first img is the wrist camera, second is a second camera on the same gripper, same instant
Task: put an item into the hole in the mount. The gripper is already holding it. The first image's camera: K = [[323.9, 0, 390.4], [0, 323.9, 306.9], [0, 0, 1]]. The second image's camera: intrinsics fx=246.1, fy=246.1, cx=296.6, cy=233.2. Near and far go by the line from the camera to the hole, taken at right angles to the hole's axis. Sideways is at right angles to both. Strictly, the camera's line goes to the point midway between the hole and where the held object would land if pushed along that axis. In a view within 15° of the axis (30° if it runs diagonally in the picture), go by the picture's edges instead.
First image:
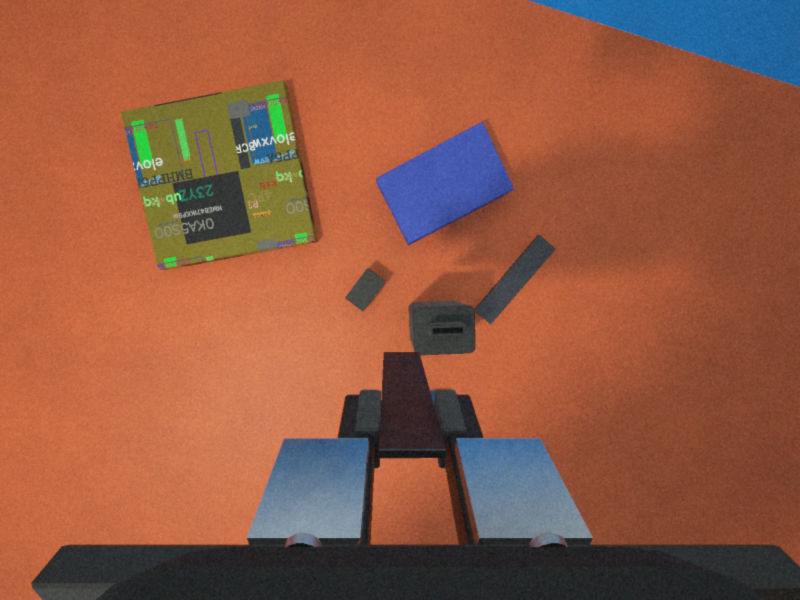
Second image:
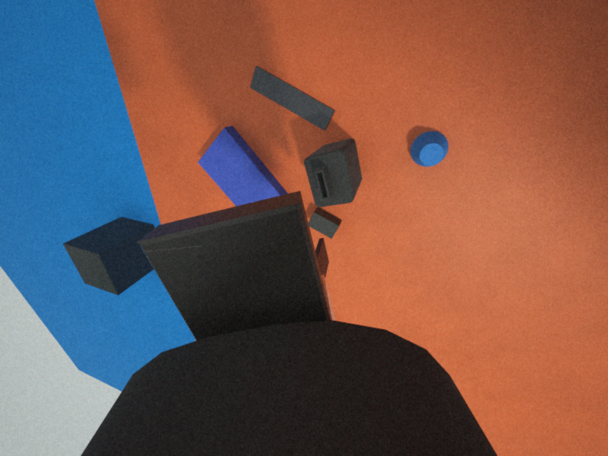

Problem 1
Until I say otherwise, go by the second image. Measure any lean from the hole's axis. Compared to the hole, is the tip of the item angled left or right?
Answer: Left.

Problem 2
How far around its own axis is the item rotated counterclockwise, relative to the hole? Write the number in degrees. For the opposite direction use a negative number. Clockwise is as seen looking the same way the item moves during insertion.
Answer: -2

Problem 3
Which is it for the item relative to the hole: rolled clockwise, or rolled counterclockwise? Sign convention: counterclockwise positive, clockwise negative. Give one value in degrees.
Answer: -2

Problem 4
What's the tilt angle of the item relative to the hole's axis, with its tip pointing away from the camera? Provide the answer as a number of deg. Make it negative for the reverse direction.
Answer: 4

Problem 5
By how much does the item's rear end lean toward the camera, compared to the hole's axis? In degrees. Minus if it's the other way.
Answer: 4

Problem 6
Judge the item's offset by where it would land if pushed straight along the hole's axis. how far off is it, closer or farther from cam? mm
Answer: farther, 17 mm

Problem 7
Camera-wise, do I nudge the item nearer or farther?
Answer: nearer

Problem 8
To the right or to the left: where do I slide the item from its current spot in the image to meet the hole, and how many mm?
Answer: To the left, 21 mm

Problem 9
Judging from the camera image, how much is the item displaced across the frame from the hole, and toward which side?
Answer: 21 mm toward the right
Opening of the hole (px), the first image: (448, 330)
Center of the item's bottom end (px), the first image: (401, 354)
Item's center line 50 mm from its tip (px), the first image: (408, 414)
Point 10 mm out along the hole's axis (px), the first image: (451, 333)
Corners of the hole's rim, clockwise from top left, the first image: (433, 328), (462, 327), (463, 332), (433, 333)
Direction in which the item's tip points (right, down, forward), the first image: [-0.01, -0.19, 0.98]
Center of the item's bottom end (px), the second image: (324, 250)
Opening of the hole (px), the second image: (322, 185)
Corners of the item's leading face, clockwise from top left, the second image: (319, 238), (323, 237), (329, 261), (324, 261)
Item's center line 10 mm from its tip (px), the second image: (321, 260)
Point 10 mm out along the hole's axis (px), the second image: (317, 191)
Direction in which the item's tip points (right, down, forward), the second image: [0.24, -0.46, 0.85]
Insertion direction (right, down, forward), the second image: [0.34, -0.48, 0.81]
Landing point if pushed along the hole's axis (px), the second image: (337, 222)
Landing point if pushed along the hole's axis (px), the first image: (399, 339)
